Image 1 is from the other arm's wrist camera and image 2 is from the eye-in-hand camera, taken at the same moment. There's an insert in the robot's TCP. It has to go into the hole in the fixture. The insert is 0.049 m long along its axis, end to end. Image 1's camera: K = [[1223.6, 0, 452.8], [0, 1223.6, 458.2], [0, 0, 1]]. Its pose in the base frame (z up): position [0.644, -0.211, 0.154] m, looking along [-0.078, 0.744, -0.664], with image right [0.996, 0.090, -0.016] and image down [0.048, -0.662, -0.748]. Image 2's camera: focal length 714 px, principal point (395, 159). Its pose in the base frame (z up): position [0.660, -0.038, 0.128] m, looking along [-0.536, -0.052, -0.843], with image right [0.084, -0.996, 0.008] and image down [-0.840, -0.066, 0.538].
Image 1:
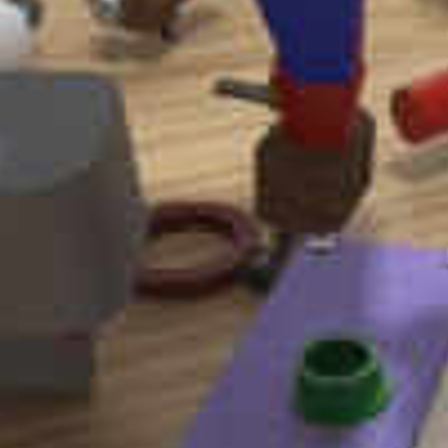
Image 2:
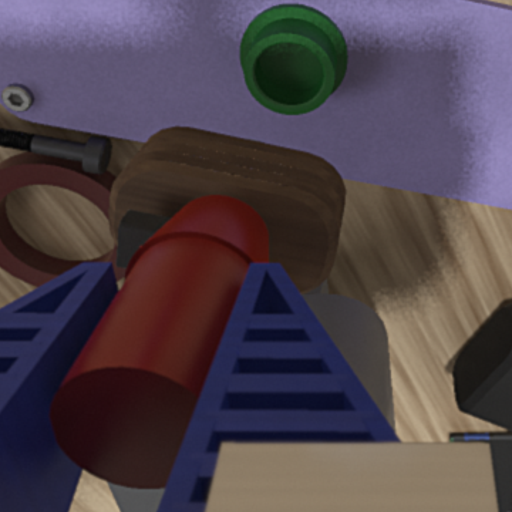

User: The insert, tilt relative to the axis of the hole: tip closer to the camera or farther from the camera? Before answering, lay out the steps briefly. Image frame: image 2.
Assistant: If it were straight, the insert would be seen about 35° from end-on
It's seen about 30° from end-on
Its rear end leans 35 - 30 = 5° closer to the camera, so its tip points farther from the camera
Final answer: Farther
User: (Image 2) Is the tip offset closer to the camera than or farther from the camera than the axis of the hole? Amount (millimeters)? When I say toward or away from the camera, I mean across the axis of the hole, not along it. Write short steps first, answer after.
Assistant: Image 2: tip at (250, 171), hole at (289, 75)
Image 1: tip at (313, 224), hole at (336, 357)
Let g be the gap along the axis, d the offset away from image 2's camera, and s the offset to the right in image 2
s ≈ -1.7 mm
In image 2 it looks 15.1 mm out along the axis: 0.45 g + 0.89 d + 0.01 s = 15.1
In image 1 it looks 24.1 mm out along the axis: 0.8 g + 0.27 d - 0.53 s = 24.1
Solving: g = 28.1 mm, d = 2.8 mm
Final answer: Farther, 2.8 mm
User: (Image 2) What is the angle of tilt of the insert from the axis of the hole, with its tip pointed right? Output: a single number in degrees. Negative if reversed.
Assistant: 4
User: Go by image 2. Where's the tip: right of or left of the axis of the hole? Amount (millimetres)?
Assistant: Left, 1.7 mm
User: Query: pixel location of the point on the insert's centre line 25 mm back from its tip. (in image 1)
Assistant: (318, 91)
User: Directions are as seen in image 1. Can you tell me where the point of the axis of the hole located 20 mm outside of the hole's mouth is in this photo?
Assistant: (328, 269)
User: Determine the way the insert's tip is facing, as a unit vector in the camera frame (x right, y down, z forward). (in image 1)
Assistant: [-0.10, 0.76, 0.64]
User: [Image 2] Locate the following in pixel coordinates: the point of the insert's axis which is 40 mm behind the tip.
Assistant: (166, 358)
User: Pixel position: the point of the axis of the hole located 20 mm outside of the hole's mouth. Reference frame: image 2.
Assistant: (273, 132)
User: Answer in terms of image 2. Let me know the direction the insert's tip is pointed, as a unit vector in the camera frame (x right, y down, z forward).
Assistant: [0.02, -0.44, 0.90]
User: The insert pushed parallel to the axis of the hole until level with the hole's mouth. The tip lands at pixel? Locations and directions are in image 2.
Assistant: (275, 86)
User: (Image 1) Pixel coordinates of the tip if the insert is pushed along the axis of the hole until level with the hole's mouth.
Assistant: (327, 349)
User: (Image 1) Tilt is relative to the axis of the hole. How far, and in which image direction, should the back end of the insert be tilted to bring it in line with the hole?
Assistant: 7° to the left
